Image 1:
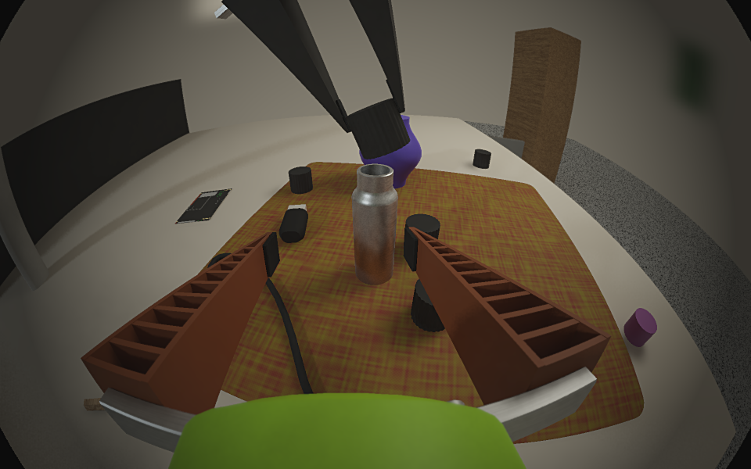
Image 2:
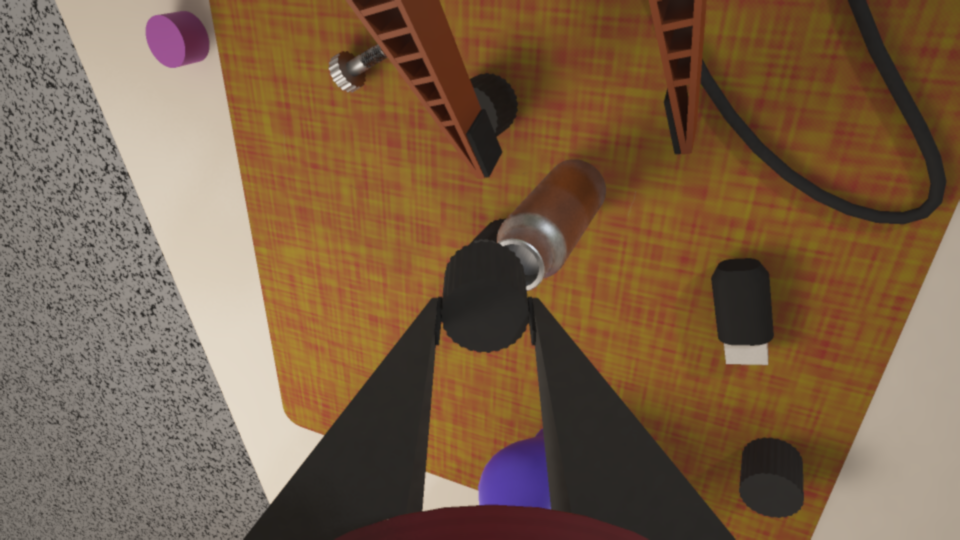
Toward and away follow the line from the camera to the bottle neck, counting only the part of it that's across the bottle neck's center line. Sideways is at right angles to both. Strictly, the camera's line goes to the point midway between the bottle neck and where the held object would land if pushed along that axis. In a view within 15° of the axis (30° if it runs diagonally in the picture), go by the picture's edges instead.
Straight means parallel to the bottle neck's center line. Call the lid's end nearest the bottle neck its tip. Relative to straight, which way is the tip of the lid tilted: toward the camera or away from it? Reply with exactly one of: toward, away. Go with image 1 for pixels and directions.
toward

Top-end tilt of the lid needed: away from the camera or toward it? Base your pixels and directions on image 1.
The top end needs tilting 3° toward the camera.

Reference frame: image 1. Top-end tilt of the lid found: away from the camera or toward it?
The top end is tilted 3° away from the camera.

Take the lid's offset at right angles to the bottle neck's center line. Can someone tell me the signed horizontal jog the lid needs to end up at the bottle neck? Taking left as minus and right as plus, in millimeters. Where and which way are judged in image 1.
-7 mm

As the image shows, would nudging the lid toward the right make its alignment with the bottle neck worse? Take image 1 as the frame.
Yes

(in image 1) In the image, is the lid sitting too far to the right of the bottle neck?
Yes

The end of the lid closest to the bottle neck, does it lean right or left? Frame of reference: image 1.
It leans right.

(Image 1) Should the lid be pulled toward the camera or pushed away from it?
pushed

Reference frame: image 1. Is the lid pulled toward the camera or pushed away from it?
pulled

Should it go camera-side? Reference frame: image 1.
No.
